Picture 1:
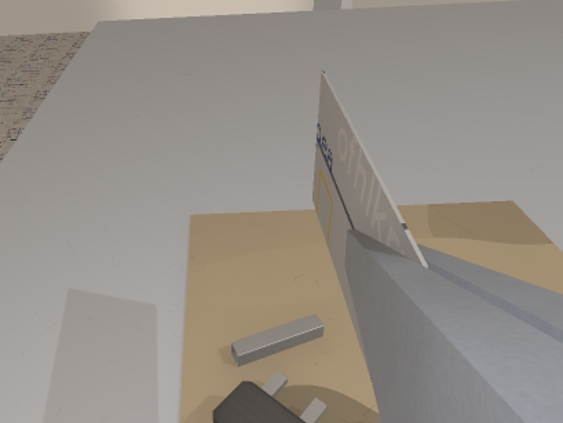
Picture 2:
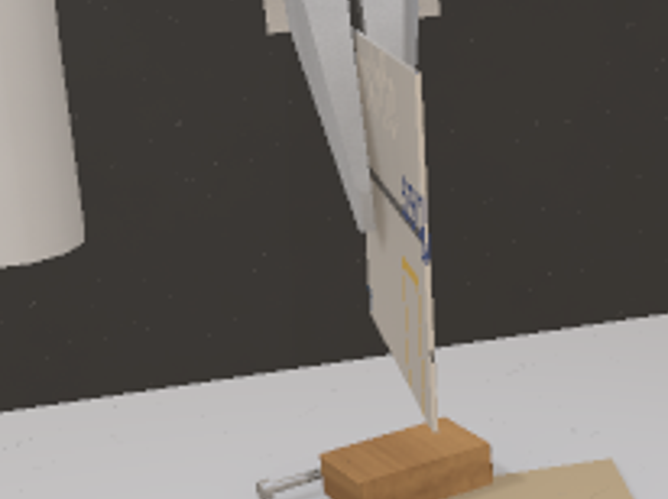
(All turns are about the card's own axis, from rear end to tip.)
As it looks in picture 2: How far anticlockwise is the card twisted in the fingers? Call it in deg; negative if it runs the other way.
-3
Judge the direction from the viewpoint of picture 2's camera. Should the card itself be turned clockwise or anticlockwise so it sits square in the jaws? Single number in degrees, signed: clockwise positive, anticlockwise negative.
-3
